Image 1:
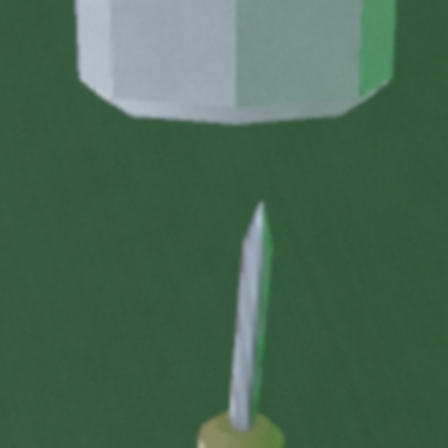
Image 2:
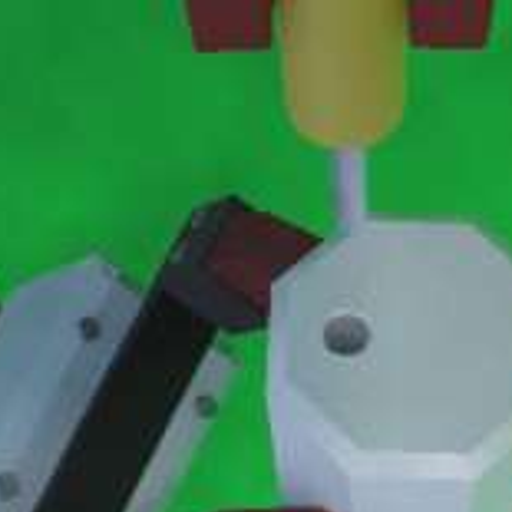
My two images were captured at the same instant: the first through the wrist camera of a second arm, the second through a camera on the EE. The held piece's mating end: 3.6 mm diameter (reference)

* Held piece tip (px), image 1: x=261, y=203
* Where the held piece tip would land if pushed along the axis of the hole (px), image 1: x=262, y=110
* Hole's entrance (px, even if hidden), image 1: x=206, y=106
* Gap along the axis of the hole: 11.4 mm
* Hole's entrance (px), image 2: x=346, y=333
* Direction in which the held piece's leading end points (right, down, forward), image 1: [0.07, -0.85, -0.53]
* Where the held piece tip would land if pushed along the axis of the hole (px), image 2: x=351, y=282
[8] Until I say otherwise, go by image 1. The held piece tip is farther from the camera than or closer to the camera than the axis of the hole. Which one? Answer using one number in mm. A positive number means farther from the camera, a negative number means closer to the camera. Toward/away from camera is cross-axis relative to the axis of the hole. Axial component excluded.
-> -2.3
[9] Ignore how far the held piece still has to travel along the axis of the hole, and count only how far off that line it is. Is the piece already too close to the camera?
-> Yes
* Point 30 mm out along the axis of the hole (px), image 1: x=208, y=337
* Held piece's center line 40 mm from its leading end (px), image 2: x=344, y=58
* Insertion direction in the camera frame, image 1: [0.00, -0.86, -0.51]
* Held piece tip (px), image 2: x=351, y=238
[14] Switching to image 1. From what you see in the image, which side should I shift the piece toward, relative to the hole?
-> The left
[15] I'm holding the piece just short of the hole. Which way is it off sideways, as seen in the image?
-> Right.
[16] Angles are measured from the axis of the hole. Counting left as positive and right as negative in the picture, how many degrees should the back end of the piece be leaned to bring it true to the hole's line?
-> -4°
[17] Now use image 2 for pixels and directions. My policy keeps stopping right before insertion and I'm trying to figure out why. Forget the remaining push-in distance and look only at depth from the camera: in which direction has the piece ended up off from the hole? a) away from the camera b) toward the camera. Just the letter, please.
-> a
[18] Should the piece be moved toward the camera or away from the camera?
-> toward the camera
